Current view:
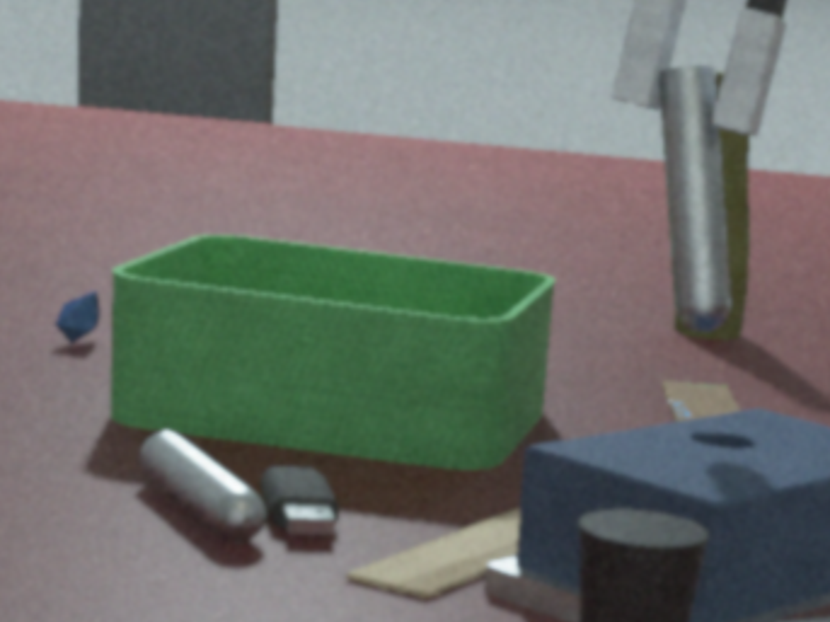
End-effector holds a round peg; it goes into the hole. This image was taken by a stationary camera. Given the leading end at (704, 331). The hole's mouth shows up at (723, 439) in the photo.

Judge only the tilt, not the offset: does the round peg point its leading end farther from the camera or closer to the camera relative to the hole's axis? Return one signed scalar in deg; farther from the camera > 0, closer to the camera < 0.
-13

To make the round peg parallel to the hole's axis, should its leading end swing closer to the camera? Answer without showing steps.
No

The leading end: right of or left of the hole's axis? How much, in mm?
Left, 8.0 mm

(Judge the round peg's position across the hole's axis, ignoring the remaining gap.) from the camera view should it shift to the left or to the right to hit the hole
to the right

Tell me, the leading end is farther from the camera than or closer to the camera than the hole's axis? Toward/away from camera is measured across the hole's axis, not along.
Farther

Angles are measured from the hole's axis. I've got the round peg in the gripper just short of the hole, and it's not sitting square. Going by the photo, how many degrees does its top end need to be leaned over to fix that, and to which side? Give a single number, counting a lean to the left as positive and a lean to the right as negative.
-11°

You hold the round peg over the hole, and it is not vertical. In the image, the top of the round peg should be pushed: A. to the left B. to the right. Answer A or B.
B
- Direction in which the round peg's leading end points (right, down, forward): [0.07, 0.99, 0.12]
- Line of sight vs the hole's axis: 77 degrees
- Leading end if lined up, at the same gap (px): (735, 342)
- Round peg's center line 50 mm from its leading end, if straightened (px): (726, 130)
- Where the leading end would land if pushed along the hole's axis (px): (693, 427)
